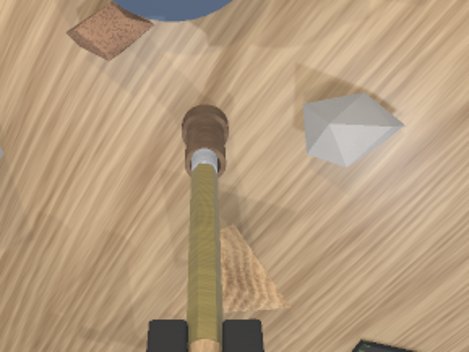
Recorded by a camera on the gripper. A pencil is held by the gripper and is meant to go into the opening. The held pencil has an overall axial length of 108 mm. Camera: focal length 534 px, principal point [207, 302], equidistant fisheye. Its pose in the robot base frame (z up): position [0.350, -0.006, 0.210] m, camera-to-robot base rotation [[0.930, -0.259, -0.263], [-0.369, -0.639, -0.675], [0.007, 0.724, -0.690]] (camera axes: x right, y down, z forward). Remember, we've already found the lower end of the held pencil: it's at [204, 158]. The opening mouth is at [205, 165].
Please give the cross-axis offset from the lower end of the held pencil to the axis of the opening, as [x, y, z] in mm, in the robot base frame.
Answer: [-1.6, -5.2, 0.0]
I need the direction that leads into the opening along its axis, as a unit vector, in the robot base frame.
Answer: [0.00, 0.00, -1.00]
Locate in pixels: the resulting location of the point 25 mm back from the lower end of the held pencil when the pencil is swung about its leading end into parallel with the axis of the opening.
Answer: [204, 196]
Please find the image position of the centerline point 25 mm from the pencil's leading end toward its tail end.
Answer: [204, 196]
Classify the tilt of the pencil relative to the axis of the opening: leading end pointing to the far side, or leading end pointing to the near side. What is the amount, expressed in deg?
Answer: 0°
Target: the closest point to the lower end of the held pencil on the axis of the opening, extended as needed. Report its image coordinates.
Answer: [205, 170]
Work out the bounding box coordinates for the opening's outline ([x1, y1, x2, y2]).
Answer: [190, 152, 220, 178]
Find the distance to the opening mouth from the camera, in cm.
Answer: 20.7 cm
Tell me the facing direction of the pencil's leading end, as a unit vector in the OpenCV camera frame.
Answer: [-0.01, -0.72, 0.69]
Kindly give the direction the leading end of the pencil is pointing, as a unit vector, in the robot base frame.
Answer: [0.00, 0.00, -1.00]
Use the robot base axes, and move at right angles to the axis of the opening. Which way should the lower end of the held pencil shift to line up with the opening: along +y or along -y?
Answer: -y
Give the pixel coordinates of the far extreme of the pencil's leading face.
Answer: [204, 166]
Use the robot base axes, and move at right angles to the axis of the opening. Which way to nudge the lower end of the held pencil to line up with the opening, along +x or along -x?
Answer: -x
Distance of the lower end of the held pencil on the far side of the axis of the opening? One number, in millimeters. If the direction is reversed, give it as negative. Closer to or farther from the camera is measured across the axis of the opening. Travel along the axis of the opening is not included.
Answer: -5.4
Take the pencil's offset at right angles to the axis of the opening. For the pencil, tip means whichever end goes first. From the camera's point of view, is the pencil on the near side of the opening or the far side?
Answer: The near side.
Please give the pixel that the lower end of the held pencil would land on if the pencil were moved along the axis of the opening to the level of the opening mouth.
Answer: [204, 153]
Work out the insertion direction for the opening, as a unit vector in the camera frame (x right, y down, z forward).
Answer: [-0.01, -0.72, 0.69]
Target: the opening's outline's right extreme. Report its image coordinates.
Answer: [220, 165]
